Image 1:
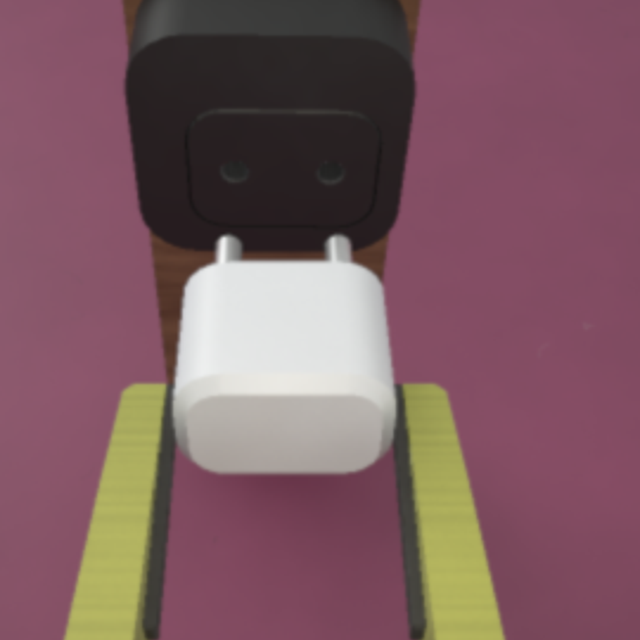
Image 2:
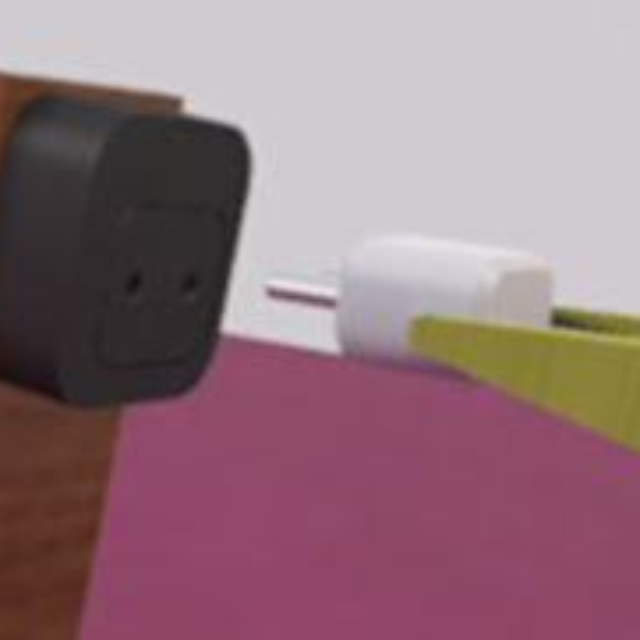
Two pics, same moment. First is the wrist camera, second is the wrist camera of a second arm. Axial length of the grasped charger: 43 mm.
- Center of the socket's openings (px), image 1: [282, 172]
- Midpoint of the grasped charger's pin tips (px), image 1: [283, 243]
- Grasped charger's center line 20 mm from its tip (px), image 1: [283, 323]
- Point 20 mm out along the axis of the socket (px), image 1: [282, 243]
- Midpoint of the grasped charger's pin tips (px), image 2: [296, 283]
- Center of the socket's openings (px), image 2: [163, 286]
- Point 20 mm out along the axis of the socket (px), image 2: [253, 313]
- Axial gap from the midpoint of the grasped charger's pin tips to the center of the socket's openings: 27.5 mm
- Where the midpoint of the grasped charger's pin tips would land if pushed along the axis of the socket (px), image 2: [171, 247]
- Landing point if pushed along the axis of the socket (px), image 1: [283, 143]
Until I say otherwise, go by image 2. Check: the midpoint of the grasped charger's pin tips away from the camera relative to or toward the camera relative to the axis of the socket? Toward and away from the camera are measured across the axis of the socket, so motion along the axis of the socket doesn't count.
Toward
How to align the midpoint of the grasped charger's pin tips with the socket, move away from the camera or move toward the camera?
Away
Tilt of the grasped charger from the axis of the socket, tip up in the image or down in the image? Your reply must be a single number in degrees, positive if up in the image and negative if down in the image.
-6
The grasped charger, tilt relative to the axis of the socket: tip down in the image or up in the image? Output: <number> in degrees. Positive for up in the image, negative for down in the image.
-6
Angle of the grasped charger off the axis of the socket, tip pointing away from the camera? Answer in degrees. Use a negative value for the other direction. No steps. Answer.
1
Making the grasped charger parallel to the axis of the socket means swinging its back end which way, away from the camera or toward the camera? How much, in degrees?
1° away
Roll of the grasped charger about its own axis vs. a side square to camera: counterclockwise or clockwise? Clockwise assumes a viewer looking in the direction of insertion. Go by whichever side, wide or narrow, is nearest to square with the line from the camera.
Counterclockwise
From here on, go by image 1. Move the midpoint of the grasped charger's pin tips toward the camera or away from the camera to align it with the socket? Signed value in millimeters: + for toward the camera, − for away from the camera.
-7.4
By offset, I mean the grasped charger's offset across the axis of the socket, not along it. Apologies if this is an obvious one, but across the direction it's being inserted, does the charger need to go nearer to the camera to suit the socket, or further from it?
further
